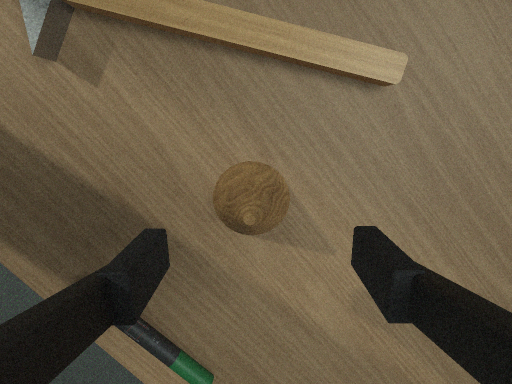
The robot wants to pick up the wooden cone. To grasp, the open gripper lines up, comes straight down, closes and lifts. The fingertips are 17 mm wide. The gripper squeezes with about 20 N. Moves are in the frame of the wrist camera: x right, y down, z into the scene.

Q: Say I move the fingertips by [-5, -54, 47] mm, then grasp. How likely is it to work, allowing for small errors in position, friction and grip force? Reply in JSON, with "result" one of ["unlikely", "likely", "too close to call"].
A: {"result": "unlikely"}

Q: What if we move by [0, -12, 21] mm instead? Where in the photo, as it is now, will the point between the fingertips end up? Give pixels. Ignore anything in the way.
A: [259, 216]

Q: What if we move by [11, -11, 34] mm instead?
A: [278, 216]

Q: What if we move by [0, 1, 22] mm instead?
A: [259, 241]

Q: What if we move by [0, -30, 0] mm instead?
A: [259, 181]

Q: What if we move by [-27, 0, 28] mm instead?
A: [210, 237]

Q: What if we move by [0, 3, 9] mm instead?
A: [259, 250]

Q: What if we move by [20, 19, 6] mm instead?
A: [301, 284]
